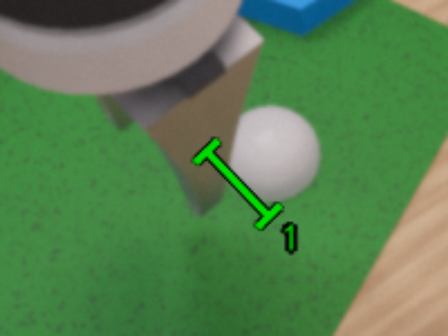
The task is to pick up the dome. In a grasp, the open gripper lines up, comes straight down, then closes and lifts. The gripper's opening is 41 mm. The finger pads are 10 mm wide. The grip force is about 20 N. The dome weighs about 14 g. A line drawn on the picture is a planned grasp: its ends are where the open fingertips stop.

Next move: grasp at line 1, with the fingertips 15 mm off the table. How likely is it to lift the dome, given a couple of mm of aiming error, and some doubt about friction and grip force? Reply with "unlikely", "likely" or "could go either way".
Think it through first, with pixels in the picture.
Open fingertips: [206, 151] and [268, 216]
Way in: clear.
Between the pads: nothing. They close 2 mm to the side of it.
Answer: unlikely
